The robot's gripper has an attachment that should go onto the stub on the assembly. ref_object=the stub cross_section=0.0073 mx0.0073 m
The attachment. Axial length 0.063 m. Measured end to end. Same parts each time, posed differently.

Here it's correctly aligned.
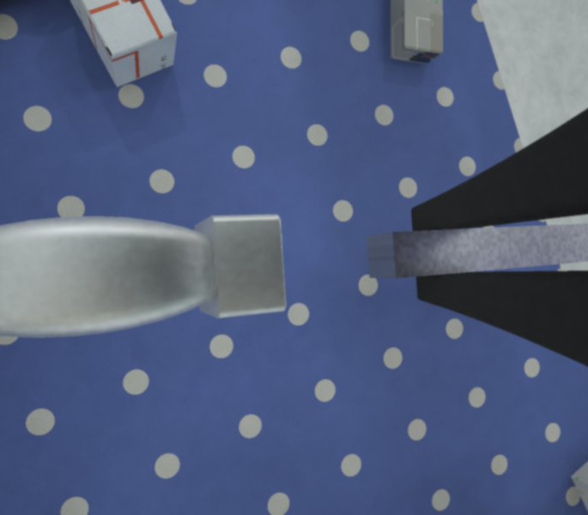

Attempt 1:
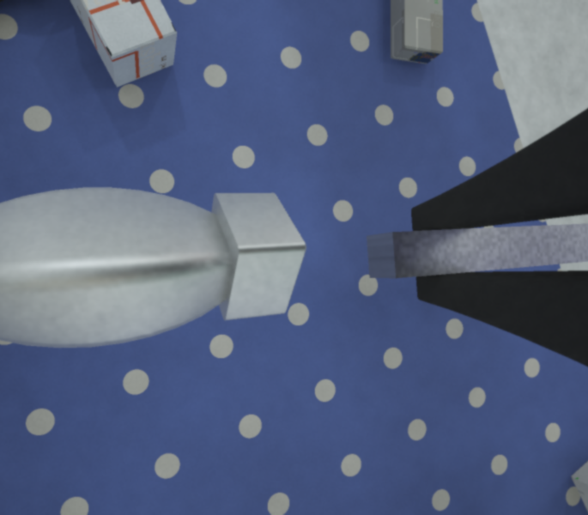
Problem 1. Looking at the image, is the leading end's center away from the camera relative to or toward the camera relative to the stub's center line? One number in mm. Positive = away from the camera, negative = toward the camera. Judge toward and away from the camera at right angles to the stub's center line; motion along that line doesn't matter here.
-0.8
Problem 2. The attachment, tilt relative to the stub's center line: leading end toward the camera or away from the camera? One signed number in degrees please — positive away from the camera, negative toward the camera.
1
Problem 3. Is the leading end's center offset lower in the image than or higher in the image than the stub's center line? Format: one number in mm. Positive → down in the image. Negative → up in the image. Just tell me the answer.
-1.5
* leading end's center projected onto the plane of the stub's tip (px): (382, 246)

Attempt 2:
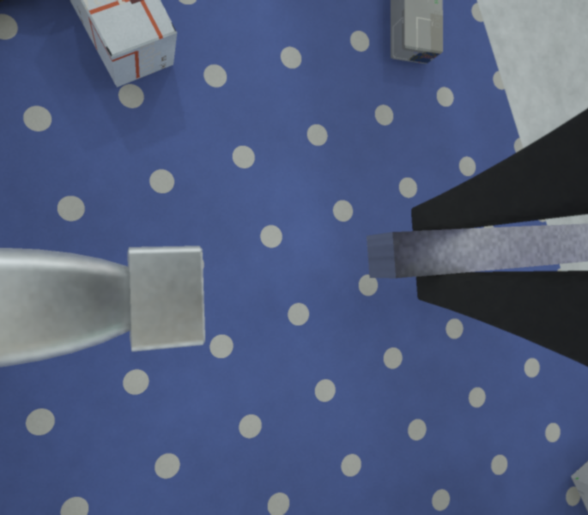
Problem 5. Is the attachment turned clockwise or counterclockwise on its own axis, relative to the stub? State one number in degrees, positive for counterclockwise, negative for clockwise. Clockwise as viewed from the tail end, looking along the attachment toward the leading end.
0
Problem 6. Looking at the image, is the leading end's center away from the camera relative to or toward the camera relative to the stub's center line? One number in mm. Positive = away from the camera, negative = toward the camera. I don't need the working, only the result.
3.1
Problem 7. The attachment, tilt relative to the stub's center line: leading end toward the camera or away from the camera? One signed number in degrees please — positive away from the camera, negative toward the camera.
-1
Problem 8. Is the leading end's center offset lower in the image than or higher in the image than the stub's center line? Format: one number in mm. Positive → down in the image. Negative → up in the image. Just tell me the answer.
3.6
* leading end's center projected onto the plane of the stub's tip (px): (371, 278)

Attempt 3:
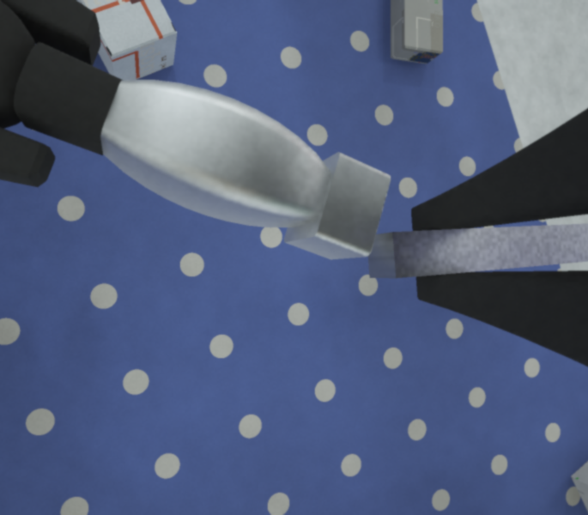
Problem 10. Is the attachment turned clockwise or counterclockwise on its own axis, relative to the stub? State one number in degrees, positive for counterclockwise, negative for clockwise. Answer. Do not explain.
0
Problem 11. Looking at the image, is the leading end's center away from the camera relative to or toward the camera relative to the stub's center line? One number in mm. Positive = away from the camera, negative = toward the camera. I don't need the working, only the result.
0.9
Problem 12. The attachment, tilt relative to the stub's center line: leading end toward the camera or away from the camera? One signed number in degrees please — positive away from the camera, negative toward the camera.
-3
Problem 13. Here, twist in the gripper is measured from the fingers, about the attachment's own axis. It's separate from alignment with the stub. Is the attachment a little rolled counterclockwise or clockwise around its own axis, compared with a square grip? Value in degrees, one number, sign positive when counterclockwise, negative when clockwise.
0
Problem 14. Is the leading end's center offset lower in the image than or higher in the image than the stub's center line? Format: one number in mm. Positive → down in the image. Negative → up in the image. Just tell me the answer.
-6.0
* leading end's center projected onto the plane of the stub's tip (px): (375, 220)
